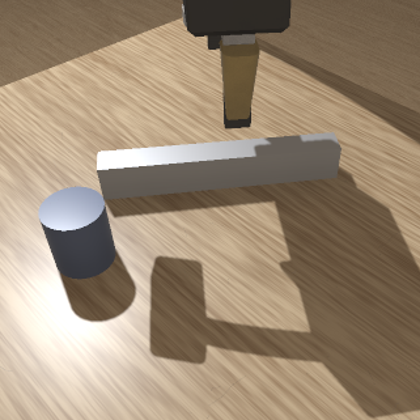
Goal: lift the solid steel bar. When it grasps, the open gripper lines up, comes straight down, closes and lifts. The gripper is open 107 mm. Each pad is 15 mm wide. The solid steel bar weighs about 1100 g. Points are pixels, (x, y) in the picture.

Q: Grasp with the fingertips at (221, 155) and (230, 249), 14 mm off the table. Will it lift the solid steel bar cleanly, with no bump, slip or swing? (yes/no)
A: yes
